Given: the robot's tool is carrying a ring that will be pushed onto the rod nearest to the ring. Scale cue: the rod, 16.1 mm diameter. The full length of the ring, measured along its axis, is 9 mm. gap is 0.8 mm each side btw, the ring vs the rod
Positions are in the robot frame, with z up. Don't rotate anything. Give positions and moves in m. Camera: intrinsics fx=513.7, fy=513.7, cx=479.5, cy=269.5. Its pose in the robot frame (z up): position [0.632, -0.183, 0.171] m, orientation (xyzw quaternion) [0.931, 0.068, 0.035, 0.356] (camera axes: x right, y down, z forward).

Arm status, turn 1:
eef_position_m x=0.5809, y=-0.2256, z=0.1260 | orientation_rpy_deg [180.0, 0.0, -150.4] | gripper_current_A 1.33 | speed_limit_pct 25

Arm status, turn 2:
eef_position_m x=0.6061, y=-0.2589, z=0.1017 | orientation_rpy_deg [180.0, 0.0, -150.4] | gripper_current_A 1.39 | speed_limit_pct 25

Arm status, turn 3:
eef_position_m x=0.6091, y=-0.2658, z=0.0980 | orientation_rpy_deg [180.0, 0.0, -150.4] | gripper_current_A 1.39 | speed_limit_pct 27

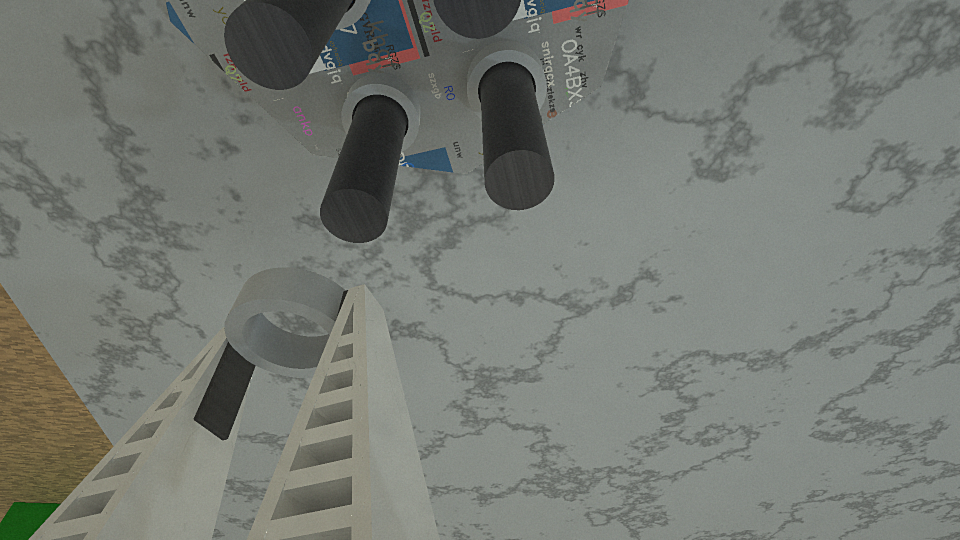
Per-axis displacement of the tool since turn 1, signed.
x=0.0282, y=-0.0402, z=-0.0280
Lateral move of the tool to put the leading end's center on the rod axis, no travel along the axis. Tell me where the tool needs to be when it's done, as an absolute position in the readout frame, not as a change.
x=0.6155, y=-0.2609, z=0.0980
